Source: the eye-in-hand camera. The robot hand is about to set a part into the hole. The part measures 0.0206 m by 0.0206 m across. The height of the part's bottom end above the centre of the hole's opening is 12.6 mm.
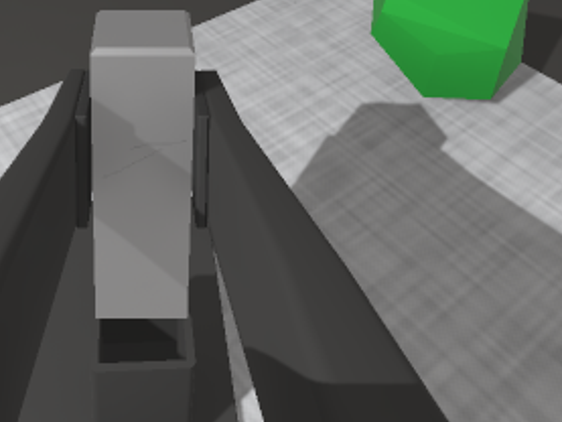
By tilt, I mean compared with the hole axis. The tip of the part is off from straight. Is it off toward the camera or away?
toward
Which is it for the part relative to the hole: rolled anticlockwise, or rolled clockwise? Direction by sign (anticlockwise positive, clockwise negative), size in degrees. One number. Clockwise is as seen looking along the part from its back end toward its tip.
-2
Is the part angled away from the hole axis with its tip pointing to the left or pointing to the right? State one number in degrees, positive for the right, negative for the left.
0
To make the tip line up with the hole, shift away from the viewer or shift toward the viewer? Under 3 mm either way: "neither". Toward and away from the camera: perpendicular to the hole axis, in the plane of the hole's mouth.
neither
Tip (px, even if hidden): (141, 288)
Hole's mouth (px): (141, 320)
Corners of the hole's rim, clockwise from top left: (99, 284), (179, 281), (186, 359), (98, 363)
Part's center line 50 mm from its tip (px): (142, 105)
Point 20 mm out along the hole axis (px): (141, 268)
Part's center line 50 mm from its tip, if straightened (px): (142, 133)
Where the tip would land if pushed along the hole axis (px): (141, 320)
